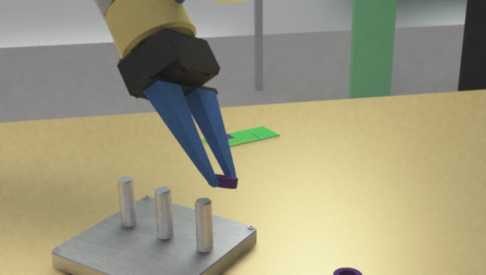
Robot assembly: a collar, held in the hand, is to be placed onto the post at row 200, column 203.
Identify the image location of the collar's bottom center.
(222, 186)
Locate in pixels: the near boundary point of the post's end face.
(203, 203)
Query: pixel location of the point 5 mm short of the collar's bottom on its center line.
(223, 180)
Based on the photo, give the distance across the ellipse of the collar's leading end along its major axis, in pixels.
29 px
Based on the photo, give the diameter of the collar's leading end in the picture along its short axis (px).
3 px
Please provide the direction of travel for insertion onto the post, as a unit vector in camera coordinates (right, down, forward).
[0.01, 0.94, 0.35]
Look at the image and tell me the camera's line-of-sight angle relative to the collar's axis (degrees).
83.4°
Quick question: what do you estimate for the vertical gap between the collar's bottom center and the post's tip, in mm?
13.0 mm
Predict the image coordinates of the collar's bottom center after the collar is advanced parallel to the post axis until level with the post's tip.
(222, 201)
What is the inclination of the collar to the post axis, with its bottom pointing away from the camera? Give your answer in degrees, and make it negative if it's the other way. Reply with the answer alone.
-17.7
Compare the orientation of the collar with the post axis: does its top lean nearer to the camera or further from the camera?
further
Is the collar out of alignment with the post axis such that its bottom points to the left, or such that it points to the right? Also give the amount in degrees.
left, 10.7°
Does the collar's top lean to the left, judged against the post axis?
no
